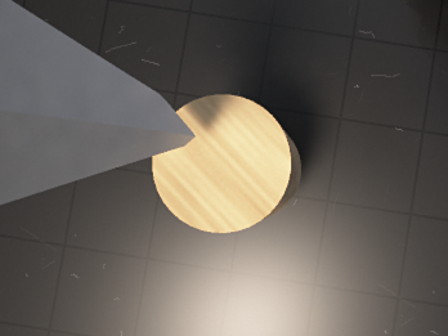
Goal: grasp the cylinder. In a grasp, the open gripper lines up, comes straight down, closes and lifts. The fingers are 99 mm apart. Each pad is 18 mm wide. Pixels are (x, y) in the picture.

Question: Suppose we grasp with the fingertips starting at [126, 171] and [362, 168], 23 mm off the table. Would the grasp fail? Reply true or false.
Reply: false
